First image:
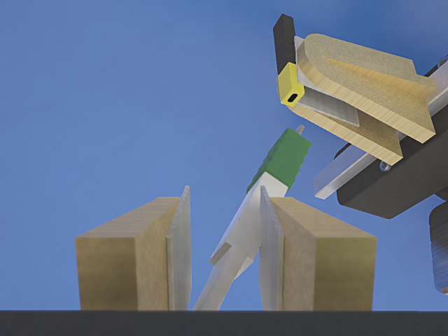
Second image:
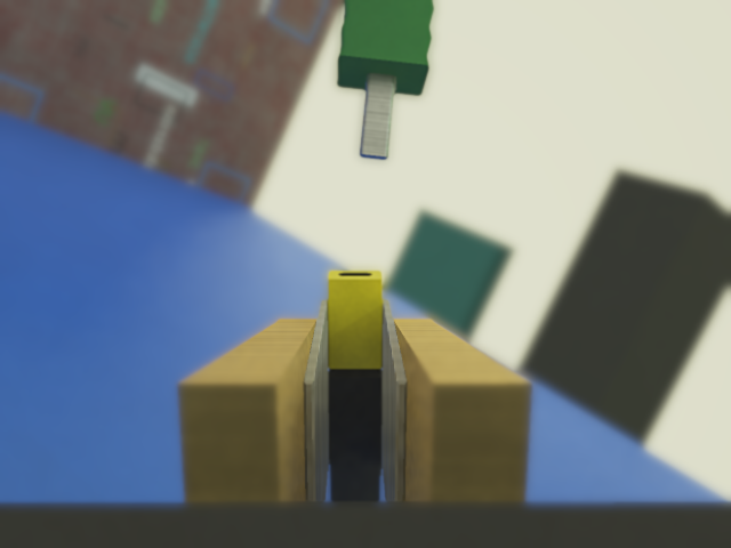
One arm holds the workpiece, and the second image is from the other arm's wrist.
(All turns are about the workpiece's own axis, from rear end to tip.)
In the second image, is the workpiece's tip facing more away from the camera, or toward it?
Toward
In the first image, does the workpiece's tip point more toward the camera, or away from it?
Away
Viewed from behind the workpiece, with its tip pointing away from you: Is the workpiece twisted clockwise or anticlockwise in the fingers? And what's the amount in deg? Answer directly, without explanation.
Clockwise, 27°
